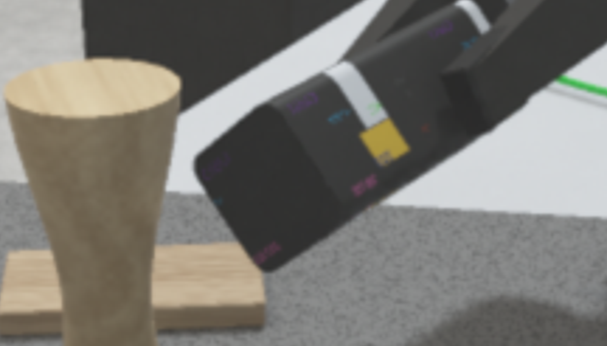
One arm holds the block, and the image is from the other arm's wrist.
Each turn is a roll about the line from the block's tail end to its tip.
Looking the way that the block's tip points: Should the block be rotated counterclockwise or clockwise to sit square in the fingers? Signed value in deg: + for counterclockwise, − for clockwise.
+20
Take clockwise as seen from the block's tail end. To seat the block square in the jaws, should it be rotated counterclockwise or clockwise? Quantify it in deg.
counterclockwise, 20 degrees
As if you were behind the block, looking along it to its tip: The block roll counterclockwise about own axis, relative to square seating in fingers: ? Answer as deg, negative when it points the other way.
-20
